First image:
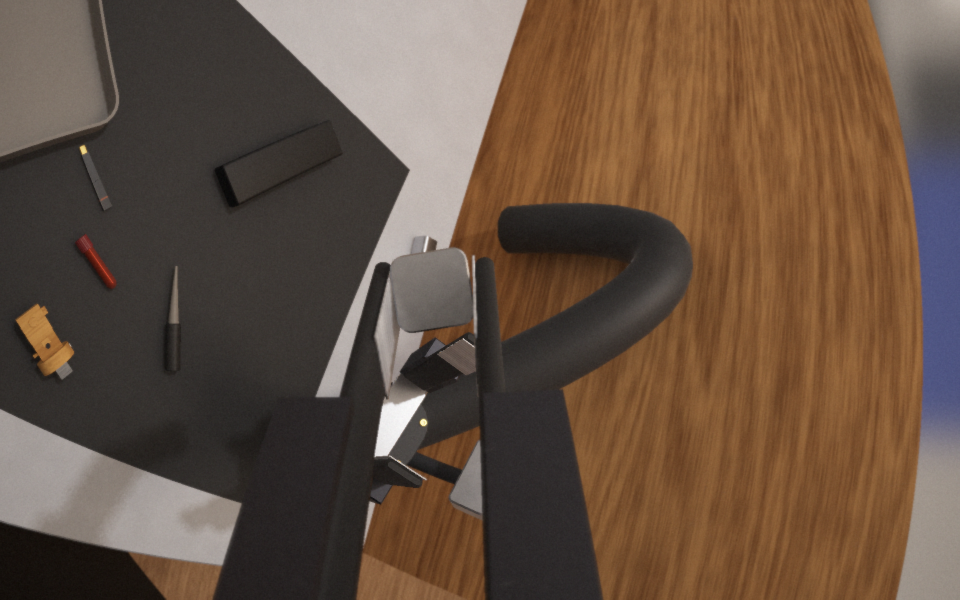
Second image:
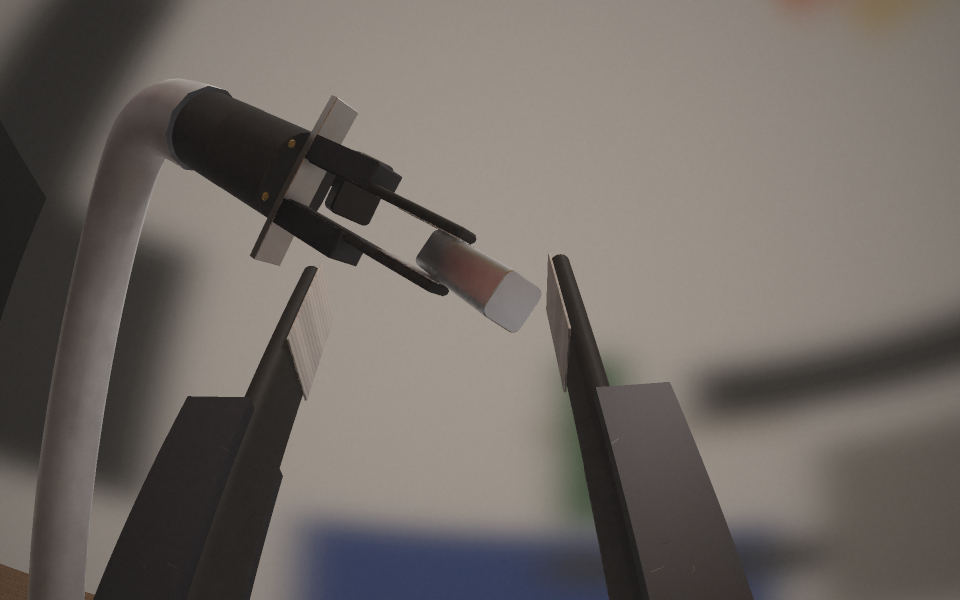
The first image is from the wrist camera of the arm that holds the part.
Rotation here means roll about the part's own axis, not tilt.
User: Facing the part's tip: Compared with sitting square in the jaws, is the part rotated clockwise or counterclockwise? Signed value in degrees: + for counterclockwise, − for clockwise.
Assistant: -7

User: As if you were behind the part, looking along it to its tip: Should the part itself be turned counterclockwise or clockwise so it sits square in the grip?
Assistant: clockwise

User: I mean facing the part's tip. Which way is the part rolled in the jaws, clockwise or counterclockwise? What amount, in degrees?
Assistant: clockwise, 7°

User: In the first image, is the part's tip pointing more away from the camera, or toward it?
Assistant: away

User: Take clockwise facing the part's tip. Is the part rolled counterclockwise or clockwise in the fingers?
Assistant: clockwise
